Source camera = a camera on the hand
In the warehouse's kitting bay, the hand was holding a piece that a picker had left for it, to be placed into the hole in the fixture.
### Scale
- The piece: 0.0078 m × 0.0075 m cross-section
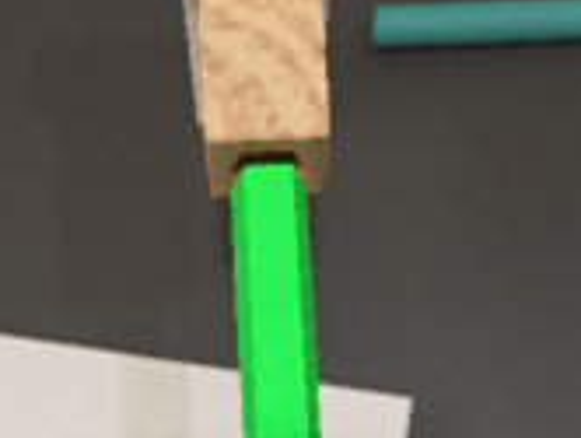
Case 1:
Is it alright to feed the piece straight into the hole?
Yes. It's lined up and straight, so slide it straight in.

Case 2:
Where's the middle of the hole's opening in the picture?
[267, 168]

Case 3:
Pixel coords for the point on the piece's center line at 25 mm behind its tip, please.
[280, 409]

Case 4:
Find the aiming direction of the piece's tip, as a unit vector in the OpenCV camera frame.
[-0.05, -0.97, 0.25]

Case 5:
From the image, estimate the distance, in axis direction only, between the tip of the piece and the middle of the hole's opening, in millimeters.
1.3 mm

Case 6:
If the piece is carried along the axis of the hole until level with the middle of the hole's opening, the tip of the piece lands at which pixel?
[267, 168]

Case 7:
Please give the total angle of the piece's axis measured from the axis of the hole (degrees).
0.0 degrees
